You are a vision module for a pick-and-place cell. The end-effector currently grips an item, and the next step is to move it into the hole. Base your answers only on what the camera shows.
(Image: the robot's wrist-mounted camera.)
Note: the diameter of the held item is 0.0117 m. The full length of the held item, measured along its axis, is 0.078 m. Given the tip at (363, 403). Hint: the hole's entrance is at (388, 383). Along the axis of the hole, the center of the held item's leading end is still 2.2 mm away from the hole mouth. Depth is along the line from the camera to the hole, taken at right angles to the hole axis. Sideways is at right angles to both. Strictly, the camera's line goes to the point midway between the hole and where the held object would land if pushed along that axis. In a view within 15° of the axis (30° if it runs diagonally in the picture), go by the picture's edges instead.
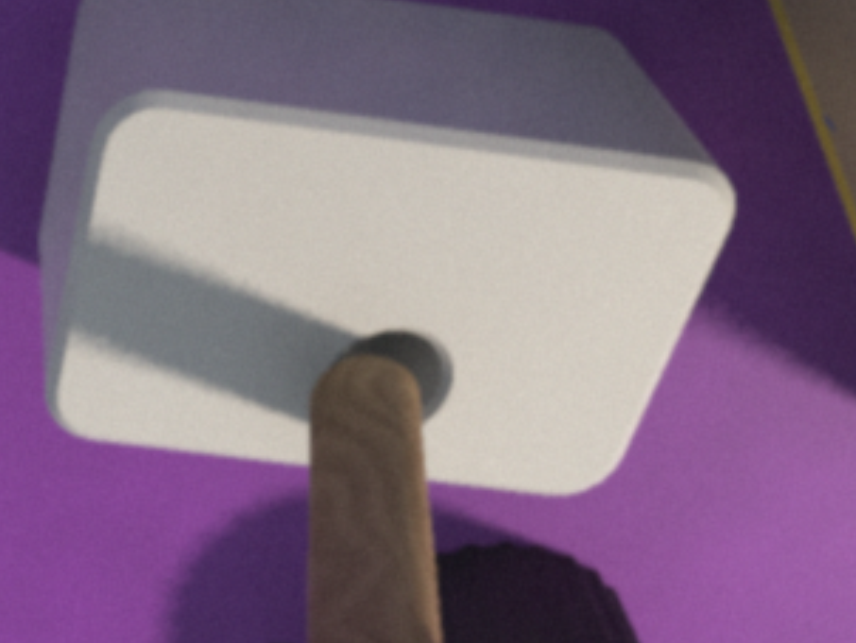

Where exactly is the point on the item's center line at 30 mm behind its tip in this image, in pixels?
(370, 570)
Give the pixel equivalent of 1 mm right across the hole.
9.6
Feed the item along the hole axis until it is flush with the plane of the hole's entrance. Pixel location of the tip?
(360, 392)
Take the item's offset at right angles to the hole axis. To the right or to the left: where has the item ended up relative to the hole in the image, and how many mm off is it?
To the left, 3 mm
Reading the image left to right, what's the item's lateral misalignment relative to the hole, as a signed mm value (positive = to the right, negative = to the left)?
-3 mm
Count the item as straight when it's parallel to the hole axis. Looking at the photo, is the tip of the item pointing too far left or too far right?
It's pointing too far right.
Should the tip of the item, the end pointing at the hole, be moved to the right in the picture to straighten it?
No
